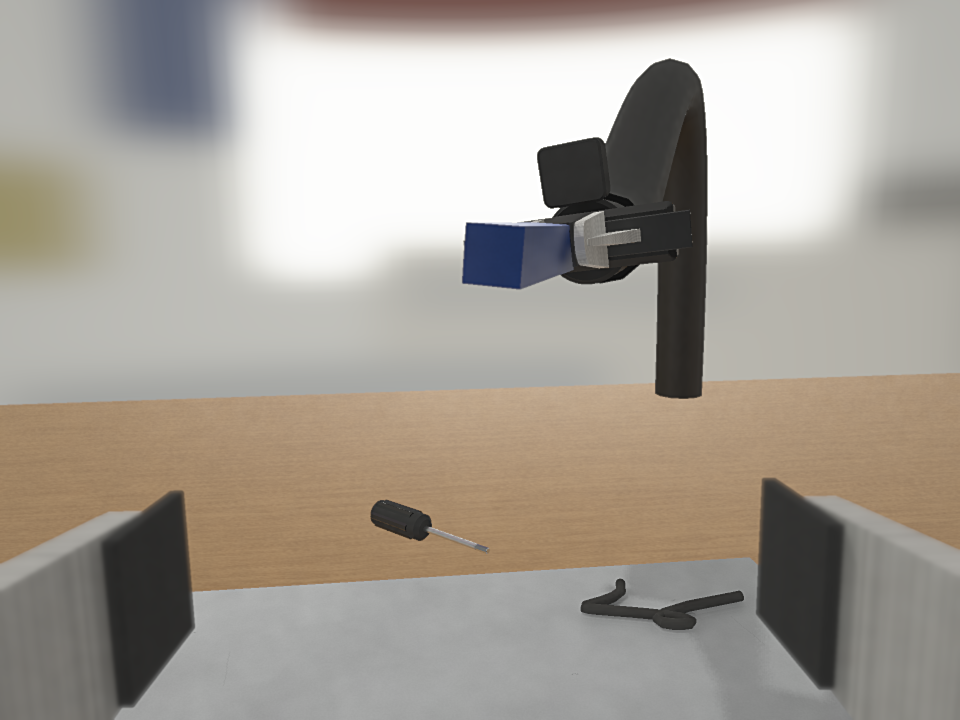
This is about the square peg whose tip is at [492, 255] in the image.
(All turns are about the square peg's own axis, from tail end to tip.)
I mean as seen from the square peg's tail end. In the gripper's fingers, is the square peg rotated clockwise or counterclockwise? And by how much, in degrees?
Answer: 12 degrees counterclockwise
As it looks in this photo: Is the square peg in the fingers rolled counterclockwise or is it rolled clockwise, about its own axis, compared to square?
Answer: clockwise
